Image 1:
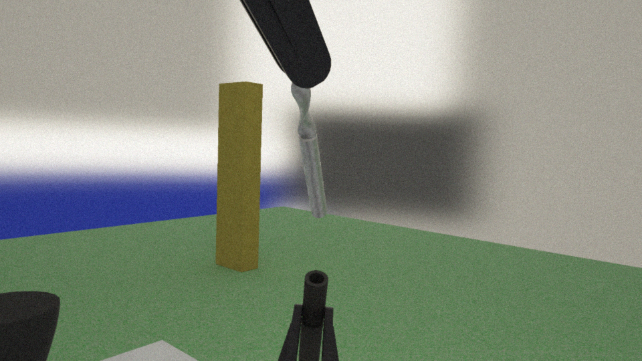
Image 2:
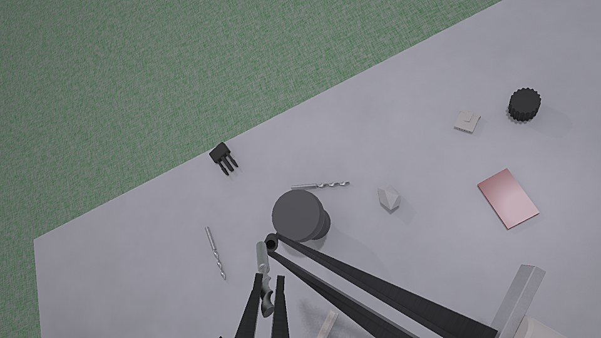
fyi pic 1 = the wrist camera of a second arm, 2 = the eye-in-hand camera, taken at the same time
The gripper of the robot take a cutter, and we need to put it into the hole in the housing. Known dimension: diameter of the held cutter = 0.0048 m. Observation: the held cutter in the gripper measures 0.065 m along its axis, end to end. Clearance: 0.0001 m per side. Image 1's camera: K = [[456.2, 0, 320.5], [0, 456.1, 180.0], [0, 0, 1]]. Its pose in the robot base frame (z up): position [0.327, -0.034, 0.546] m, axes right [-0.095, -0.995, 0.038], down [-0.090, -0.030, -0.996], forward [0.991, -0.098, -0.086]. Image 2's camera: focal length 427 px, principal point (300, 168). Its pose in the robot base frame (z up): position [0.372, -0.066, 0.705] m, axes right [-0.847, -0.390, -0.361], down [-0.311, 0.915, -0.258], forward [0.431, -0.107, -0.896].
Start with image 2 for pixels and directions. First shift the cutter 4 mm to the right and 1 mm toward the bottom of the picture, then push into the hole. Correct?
No. Swing the cutter's tail end 5 deg to the left and 14 deg toward the top of the picture, pivoting on its leading end. Then make that move, and push it straight in.
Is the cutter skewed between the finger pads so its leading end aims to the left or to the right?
Left
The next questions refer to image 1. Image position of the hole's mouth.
(316, 278)
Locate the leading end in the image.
(319, 213)
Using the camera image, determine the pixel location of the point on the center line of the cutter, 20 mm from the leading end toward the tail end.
(311, 162)
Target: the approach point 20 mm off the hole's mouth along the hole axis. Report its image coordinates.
(321, 227)
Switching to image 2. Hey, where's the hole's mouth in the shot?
(270, 244)
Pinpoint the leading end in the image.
(261, 245)
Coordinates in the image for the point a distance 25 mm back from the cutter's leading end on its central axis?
(263, 265)
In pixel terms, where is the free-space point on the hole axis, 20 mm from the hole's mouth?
(269, 248)
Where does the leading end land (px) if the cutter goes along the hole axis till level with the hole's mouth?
(262, 242)
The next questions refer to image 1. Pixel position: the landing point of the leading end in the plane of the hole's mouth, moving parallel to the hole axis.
(314, 269)
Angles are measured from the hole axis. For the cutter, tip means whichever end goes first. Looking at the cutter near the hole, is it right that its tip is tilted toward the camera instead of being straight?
No
